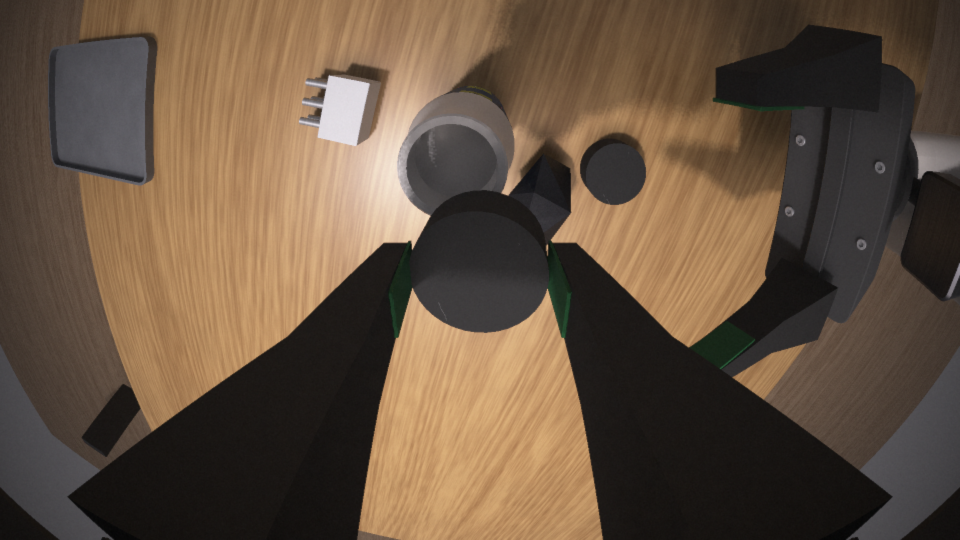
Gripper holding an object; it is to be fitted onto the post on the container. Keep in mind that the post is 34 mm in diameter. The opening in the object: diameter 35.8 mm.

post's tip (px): (451, 169)
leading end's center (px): (483, 249)
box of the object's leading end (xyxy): [422, 189, 545, 300]
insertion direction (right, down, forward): [0.02, -0.48, 0.88]
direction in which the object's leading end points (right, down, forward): [0.10, -0.50, 0.86]
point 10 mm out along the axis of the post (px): (448, 178)
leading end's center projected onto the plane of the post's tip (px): (483, 242)
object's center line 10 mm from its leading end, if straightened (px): (483, 263)
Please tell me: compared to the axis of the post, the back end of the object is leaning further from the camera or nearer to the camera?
further
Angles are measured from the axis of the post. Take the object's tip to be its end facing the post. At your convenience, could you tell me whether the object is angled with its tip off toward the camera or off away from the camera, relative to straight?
Toward
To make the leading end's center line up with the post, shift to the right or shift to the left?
left
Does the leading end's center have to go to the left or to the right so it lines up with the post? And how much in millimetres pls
left, 13.2 mm
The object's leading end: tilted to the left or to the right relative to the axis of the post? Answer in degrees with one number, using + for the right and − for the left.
4
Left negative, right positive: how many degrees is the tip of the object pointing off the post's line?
4°
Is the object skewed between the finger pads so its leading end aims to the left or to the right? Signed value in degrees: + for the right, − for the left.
6
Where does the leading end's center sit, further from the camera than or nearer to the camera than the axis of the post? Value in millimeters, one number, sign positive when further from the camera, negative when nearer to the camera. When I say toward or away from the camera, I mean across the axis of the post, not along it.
22.6
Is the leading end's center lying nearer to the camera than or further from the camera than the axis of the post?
further
